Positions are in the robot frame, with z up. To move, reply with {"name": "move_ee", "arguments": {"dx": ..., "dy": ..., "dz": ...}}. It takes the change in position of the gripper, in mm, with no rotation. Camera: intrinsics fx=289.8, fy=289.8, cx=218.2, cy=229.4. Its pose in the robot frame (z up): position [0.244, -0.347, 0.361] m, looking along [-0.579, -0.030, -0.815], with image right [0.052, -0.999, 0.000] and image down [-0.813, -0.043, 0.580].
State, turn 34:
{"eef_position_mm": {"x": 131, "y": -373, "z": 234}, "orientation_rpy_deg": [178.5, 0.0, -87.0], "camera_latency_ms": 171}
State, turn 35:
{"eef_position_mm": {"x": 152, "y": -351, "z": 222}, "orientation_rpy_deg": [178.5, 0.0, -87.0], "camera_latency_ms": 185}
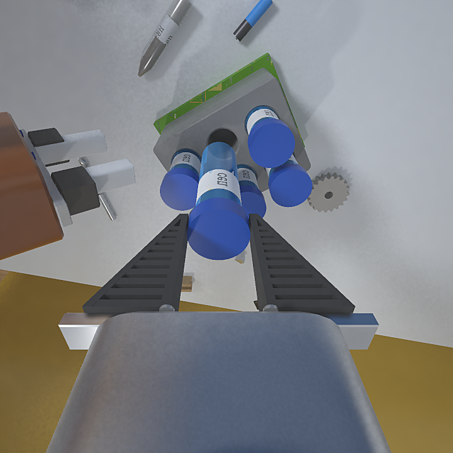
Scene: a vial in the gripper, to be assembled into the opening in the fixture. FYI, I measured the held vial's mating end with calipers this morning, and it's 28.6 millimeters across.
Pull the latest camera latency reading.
185 ms
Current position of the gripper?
{"x": 152, "y": -351, "z": 222}
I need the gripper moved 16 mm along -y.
{"name": "move_ee", "arguments": {"dx": 0, "dy": -16, "dz": 0}}
